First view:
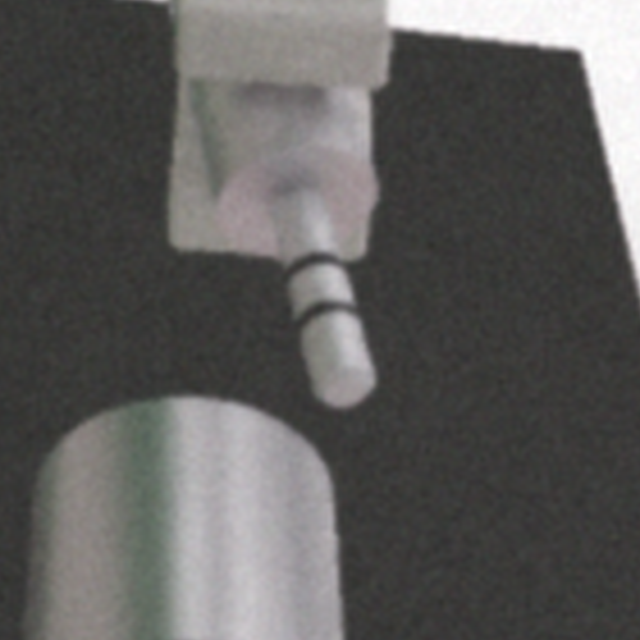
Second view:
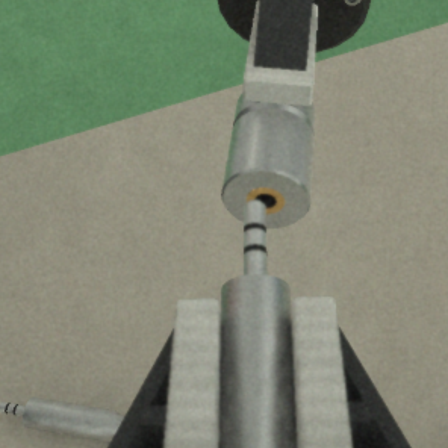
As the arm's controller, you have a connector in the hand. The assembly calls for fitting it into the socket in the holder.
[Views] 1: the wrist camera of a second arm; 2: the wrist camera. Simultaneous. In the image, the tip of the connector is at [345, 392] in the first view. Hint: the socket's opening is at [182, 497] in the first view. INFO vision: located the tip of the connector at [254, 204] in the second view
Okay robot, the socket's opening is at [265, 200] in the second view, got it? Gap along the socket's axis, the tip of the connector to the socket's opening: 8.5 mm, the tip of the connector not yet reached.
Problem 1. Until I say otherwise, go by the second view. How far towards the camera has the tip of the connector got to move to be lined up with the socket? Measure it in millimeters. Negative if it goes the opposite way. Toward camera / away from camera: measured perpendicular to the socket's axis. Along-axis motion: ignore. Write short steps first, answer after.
The second view: tip at [254, 204], socket at [265, 200]
The first view: tip at [345, 392], socket at [182, 497]
Let g be the gap along the axis, d the offset away from the second view's camera, and s the offset to the right in the second view
s ≈ -1.8 mm
In the second view it looks 0.7 mm out along the axis: 0.77 g + 0.64 d + 0.01 s = 0.7
In the first view it looks 9.2 mm across the axis (right is positive): -1.0 d - 0.05 s = 9.2
Solving: g = 8.5 mm, d = -9.1 mm
=> -9.1

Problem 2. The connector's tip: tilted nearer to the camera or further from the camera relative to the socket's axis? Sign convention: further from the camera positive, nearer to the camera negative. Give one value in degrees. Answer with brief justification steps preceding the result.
If it were straight, the connector would be seen about 51° from end-on
It's seen about 60° from end-on
Its rear end leans 60 - 51 = 9° further from the camera, so its tip points nearer to the camera
=> -9

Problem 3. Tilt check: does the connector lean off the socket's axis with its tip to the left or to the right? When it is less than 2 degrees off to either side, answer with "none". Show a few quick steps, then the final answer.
Tip at [254, 204]
30 mm back along its center line: [257, 410]
If it were straight, that would be at [230, 392]
The difference has a component of 28.9 px to the right
At about 7.77 px/mm, that's 28.9 / 7.77 = 3.7 mm
Its rear end leans asin(3.7 / 30) = 7° that way, so its tip points to the left
=> left
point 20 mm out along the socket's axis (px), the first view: [181, 231]
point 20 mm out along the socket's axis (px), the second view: [254, 304]
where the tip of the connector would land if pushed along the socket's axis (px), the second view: [259, 163]
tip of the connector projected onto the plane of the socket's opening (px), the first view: [356, 514]

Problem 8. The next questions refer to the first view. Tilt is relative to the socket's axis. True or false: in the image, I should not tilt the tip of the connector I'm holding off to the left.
False

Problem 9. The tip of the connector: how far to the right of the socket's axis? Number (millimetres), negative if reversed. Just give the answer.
9.1

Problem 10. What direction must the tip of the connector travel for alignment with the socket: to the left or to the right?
left
